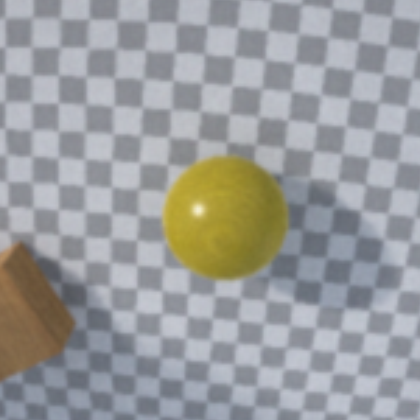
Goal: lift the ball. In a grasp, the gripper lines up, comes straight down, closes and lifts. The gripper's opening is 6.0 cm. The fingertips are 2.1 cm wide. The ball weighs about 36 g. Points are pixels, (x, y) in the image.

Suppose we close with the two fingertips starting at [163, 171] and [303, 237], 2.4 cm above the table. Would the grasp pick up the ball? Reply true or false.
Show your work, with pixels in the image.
Way in: clear.
The fingers overlap it by 2.5 cm from their tips.
Width at the pads: 4.8 cm
Once gripped, the pads press on it head-on.
Weight: about 36 g
Center of mass: [225, 218], 0.6 cm horizontally from the middle of where it's gripped
The pads can hold that.
Answer: true
